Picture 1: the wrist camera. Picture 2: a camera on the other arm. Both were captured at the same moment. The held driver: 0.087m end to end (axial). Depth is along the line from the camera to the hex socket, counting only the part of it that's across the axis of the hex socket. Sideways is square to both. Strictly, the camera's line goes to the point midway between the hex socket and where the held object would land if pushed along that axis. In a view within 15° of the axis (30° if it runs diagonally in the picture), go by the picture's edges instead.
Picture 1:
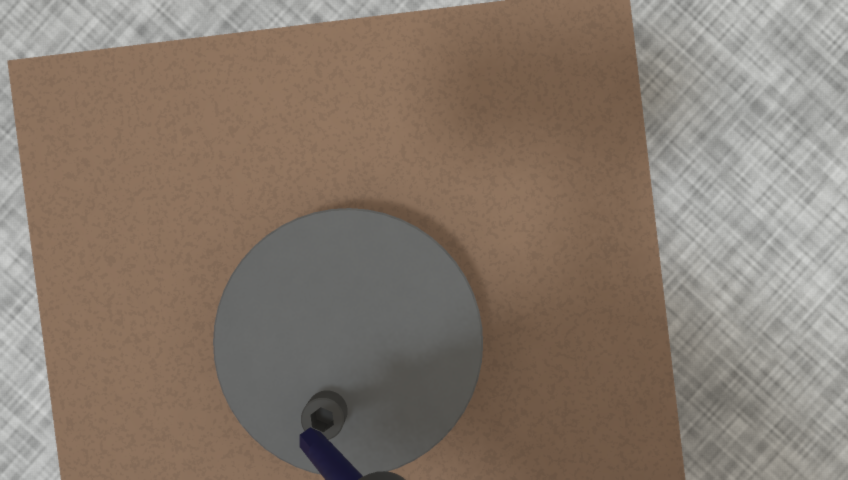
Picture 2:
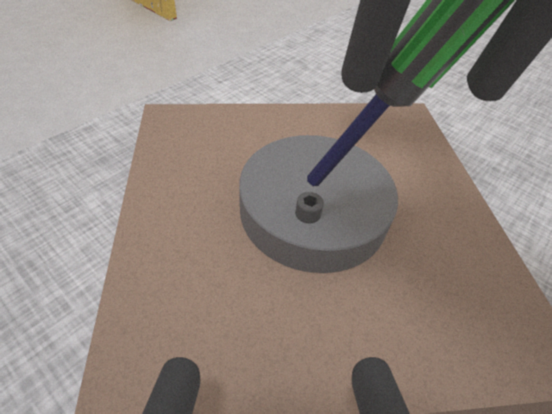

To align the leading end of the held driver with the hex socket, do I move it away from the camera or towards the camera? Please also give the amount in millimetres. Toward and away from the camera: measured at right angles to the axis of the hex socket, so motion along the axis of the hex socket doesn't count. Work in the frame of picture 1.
Towards, 1.4 mm
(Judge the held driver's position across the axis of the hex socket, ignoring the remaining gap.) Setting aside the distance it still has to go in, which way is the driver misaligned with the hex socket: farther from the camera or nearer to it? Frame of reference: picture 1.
Farther
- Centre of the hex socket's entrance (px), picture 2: (310, 200)
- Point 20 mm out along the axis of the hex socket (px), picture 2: (317, 164)
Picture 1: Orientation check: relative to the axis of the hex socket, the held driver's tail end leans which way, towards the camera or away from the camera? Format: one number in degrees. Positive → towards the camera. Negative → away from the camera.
13
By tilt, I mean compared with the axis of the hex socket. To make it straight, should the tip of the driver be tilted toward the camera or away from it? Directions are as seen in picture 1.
The tip should be tilted 13° toward the camera.
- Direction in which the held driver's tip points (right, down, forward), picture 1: [-0.42, -0.01, 0.91]
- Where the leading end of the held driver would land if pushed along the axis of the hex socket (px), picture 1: (318, 423)
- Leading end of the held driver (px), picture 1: (309, 439)
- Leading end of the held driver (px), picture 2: (312, 181)
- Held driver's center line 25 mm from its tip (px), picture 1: (341, 475)
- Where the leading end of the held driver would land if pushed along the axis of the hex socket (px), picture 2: (308, 202)
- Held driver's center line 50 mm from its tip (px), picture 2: (404, 75)
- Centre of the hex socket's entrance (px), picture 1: (322, 419)
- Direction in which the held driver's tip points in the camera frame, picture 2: [-0.47, 0.58, 0.67]
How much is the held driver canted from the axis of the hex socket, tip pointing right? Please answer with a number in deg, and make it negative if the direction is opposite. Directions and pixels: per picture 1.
-21
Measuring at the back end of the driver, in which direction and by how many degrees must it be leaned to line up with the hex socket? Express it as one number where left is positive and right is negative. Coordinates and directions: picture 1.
+21°
